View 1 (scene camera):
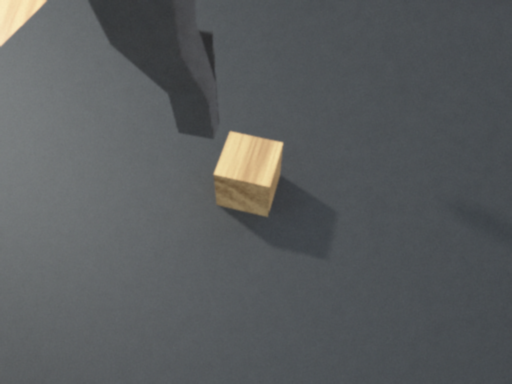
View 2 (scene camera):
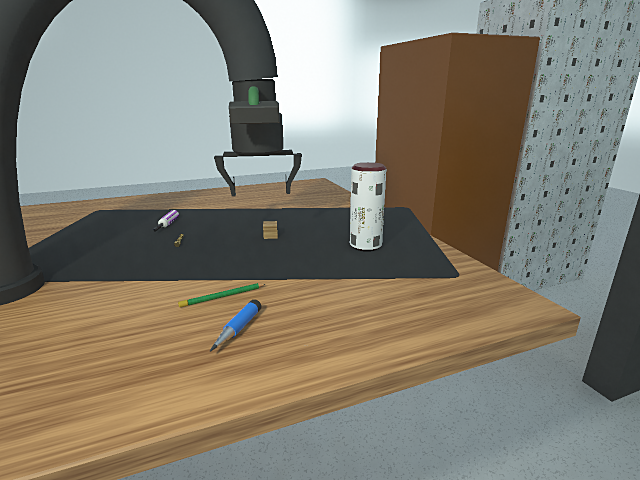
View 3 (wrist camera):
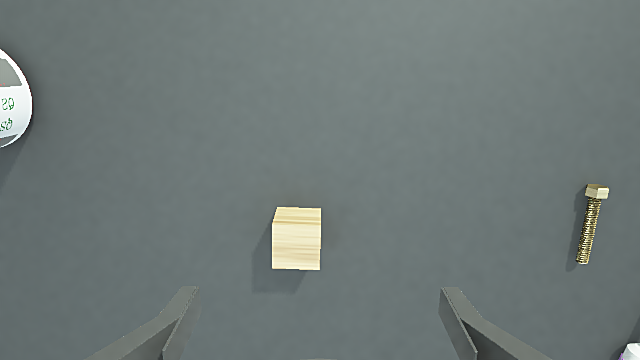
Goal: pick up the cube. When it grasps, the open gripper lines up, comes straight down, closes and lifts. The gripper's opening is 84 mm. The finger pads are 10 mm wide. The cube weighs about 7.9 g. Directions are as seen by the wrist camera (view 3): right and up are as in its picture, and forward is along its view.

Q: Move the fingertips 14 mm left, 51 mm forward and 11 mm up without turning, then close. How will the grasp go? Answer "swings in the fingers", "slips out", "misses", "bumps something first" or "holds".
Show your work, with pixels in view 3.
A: Open fingertips: (203, 244) and (378, 245)
Their height above the table: 26 mm
Way in: clear.
Between the pads: nothing. They close 3 mm short of it.
Answer: misses
